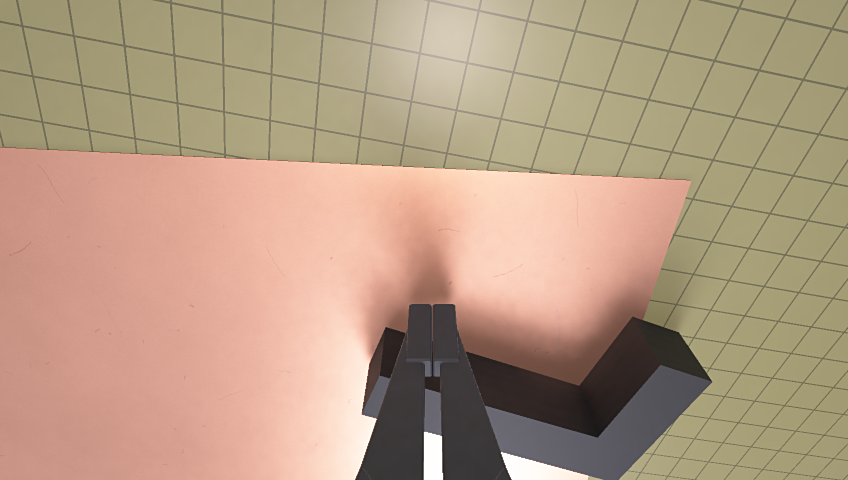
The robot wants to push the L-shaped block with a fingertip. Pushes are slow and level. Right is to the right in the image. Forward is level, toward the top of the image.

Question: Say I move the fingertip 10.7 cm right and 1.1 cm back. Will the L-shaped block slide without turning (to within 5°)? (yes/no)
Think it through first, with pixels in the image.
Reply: The push goes from (432, 311) to (740, 339).
In the image, it goes mostly right.
The center of mass is at (538, 400). Projected to the push's height, it's at (535, 386).
The push's line passes above the center of mass.
Pushing right, above the center of mass, turns it clockwise.
Answer: no

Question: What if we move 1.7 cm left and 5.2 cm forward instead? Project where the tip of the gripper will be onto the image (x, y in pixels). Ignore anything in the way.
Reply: (372, 167)

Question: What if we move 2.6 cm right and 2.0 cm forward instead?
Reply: (514, 262)

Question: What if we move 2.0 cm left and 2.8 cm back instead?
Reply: (377, 371)

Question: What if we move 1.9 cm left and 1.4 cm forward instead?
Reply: (372, 277)

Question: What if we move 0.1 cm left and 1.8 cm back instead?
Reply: (429, 352)
